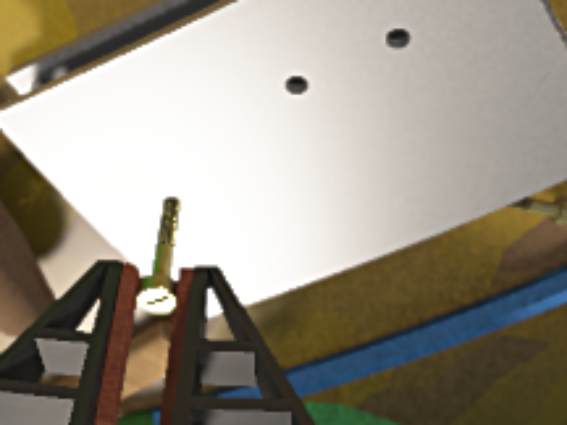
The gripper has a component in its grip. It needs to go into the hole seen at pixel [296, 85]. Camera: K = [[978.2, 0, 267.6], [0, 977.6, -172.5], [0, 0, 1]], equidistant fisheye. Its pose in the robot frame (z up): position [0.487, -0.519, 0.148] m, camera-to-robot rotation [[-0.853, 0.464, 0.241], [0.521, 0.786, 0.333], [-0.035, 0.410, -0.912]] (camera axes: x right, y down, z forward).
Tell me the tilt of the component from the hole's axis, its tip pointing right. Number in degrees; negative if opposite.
0
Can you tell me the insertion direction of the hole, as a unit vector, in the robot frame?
[0.00, 0.00, -1.00]
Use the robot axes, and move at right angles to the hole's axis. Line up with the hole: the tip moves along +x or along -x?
-x
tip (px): (172, 201)
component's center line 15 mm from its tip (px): (160, 276)
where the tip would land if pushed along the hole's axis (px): (191, 79)
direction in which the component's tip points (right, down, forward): [0.03, -0.41, 0.91]
